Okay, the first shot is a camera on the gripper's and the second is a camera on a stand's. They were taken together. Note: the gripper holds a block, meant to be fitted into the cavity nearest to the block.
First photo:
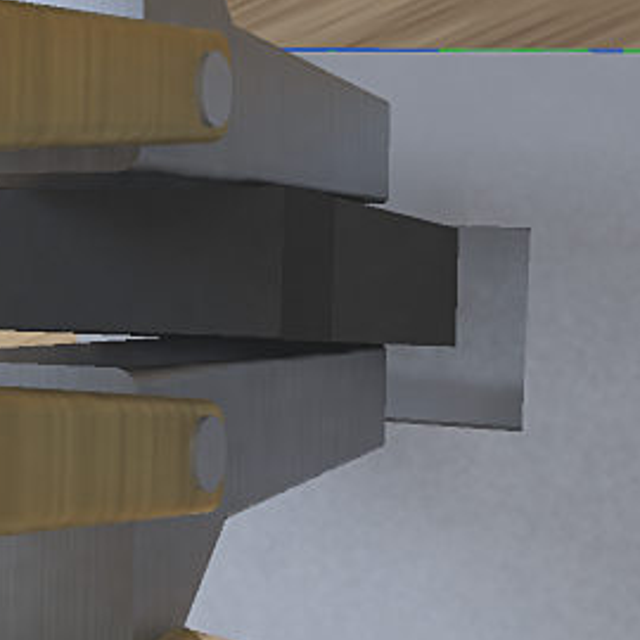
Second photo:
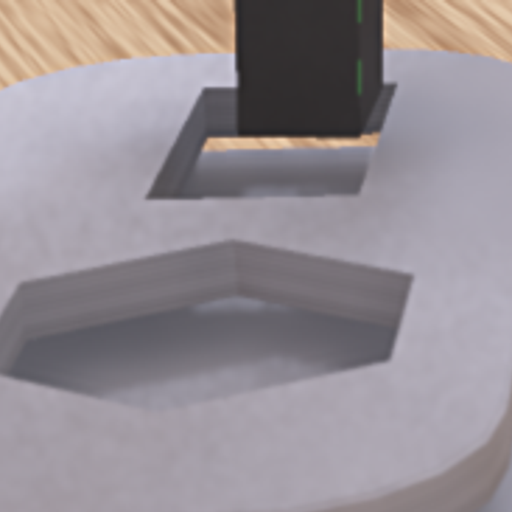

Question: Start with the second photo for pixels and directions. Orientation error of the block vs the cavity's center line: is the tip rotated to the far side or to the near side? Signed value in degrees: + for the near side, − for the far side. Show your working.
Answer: If it were straight, the block would be seen about 73° from end-on
It's seen about 80° from end-on
Its rear end leans 80 - 73 = 7° to the far side, so its tip points to the near side
=> 7

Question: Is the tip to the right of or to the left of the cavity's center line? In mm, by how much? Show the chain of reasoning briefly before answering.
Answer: Tip at (313, 111), cavity at (276, 138)
Gap along the axis ≈ 1.8 mm
Pushed straight in, it lands at (314, 131)
Its miss has a component of 38.4 px right
Scale that way ≈ 11.29 px/mm
Offset = 38.4 / 11.29 = 3.4 mm
=> 3.4 mm right

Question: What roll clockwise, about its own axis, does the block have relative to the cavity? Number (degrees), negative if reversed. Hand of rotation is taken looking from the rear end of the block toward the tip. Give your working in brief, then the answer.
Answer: Across its tip, its midline runs from (254, 111) to (372, 112)
Matched to the cavity, that would run from (254, 110) to (372, 113)
So it's rolled about 2° counterclockwise
=> -2

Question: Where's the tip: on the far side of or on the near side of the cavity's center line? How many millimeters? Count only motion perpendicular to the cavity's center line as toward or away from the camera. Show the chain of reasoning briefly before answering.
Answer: The second photo: tip at (313, 111), cavity at (276, 138)
The first photo: tip at (329, 285), cavity at (351, 320)
Let g be the gap along the axis, d the offset away from the second photo's camera, and s the offset to the right in the second photo
s ≈ 3.4 mm
In the second photo it looks 2.1 mm out along the axis: 0.96 g + 0.3 d = 2.1
In the first photo it looks 1.6 mm out along the axis: 0.23 g + 0.97 d = 1.6
Solving: g = 1.8 mm, d = 1.2 mm
=> 1.2 mm to the far side

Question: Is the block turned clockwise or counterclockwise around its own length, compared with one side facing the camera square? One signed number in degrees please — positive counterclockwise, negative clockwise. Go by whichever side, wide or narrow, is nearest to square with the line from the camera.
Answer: -6

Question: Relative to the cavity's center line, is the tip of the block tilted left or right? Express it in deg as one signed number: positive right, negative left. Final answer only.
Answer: -4

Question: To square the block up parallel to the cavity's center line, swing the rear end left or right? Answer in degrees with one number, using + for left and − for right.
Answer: 4
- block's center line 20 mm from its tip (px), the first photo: (244, 274)
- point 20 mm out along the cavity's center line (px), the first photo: (295, 326)
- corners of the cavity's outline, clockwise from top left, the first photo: (192, 216), (530, 228), (522, 432), (184, 407)
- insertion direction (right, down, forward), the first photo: [0.33, 0.01, 0.95]
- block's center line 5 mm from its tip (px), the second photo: (312, 54)
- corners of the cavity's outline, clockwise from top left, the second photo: (203, 87), (398, 82), (358, 195), (143, 200)
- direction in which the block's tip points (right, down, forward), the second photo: [0.00, 0.92, 0.40]
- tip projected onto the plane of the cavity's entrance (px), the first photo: (334, 285)

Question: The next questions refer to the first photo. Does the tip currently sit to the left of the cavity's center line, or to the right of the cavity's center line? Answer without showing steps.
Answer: left

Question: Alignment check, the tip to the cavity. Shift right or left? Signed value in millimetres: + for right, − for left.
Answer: 1.6
